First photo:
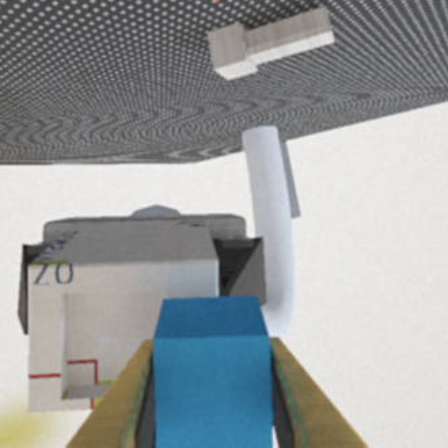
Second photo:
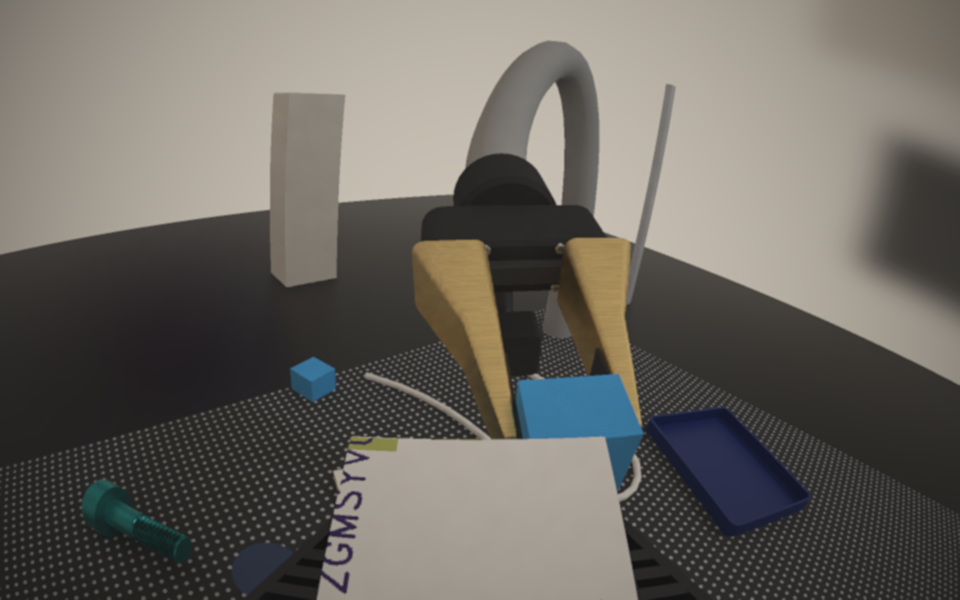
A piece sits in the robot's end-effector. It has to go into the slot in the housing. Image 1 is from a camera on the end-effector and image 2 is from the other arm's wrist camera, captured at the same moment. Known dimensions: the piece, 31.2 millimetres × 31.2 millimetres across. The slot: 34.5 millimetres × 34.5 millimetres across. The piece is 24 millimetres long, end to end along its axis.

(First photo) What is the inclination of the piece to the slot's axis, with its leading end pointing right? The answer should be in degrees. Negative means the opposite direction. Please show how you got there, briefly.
Leading end at [211, 344]
20 mm back along its center line: [212, 386]
If it were straight, that would be at [218, 386]
The difference has a component of 6.0 px left
At about 3.59 px/mm, that's 6.0 / 3.59 = 1.7 mm
Its rear end leans asin(1.7 / 20) = 5° that way, so its leading end points right
=> +5
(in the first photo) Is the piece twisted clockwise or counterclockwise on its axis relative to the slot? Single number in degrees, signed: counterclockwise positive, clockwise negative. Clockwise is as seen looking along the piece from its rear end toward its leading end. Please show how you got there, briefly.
Across its leading end, its midline runs from [164, 345] to [259, 343]
Matched to the slot, that would run from [164, 344] to [259, 344]
So it's rolled about 1° counterclockwise
=> +1
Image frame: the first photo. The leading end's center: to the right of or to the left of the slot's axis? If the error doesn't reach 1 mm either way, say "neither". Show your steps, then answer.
Leading end at [211, 344], slot at [114, 344]
Gap along the axis ≈ 3.0 mm
Pushed straight in, it lands at [210, 339]
Its miss has a component of 96.1 px right
Scale that way ≈ 3.0 px/mm
Offset = 96.1 / 3.0 = 32.0 mm
=> right
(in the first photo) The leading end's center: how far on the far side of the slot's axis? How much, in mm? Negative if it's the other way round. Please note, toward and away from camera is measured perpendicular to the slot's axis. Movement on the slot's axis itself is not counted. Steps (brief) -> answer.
The first photo: leading end at [211, 344], slot at [114, 344]
The second photo: leading end at [578, 472], slot at [465, 484]
Let g be the gap along the axis, d the offset away from the first photo's camera, and s the offset to the right in the first photo
s ≈ 32.1 mm
In the first photo it looks -6.1 mm out along the axis: 0.51 g + 0.84 d - 0.19 s = -6.1
In the second photo it looks 3.2 mm out along the axis: 0.85 g + 0.53 d + 0.05 s = 3.2
Solving: g = 3.0 mm, d = -1.8 mm
=> -1.8
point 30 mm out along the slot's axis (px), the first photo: [95, 413]
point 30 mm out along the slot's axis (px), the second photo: [467, 404]
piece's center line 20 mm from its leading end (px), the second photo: [564, 420]
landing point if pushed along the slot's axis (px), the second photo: [580, 481]
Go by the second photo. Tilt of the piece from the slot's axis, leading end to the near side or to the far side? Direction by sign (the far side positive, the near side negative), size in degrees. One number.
+1
